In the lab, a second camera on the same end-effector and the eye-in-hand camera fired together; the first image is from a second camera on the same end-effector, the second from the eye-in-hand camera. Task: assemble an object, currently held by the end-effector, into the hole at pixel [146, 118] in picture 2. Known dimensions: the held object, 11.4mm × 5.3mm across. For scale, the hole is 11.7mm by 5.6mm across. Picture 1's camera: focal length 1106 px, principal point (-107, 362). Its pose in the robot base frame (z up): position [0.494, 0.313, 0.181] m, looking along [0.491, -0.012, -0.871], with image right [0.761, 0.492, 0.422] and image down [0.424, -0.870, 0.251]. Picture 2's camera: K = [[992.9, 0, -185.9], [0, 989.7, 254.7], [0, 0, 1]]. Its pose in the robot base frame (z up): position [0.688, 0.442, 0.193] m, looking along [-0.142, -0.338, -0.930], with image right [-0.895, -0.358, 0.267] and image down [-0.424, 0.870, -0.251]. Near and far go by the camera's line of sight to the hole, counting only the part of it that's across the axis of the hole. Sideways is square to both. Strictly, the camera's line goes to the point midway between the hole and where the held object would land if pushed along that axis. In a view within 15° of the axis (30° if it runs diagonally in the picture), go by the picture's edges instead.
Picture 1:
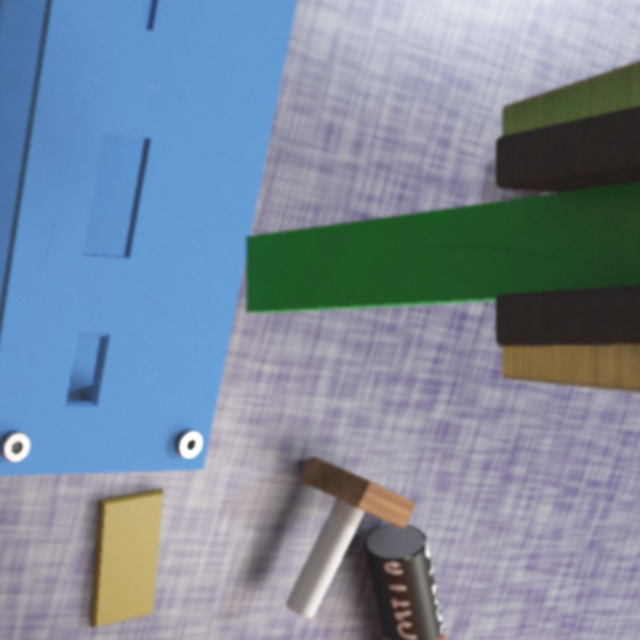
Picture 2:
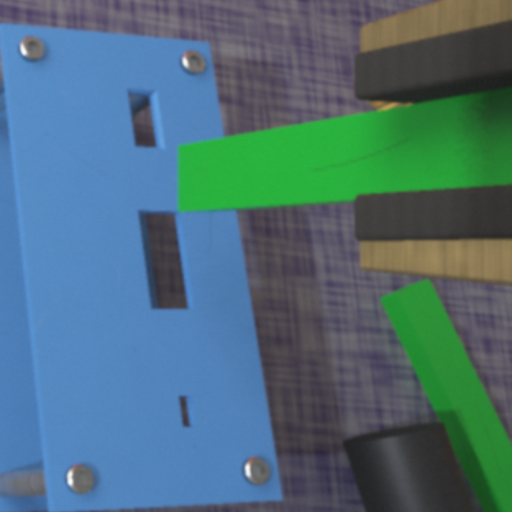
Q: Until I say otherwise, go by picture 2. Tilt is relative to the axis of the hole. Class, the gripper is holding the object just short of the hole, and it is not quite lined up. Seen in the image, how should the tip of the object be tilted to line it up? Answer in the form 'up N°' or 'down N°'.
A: down 12°

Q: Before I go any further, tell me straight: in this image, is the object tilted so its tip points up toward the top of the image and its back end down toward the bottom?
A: Yes

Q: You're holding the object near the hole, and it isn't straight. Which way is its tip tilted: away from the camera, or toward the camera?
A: away

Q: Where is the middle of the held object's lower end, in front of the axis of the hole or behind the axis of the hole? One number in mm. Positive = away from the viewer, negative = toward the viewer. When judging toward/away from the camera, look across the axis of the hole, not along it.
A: -19.4

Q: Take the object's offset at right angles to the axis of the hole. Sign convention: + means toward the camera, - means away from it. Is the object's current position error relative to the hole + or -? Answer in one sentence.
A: The error is +.

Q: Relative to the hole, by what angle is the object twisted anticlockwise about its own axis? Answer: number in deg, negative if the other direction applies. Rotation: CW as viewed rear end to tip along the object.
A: 1
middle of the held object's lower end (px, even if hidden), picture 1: (257, 275)
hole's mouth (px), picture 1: (87, 370)
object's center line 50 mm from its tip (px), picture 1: (594, 243)
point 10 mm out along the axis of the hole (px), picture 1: (122, 386)
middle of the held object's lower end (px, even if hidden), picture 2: (189, 179)
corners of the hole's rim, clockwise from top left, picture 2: (130, 91), (154, 93), (162, 146), (137, 145)
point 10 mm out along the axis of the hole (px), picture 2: (176, 99)
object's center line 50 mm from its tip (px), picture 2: (444, 149)
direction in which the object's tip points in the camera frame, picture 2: [-0.26, 0.00, 0.97]
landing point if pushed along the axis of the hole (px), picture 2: (114, 218)
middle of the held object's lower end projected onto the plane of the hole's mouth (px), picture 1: (158, 249)
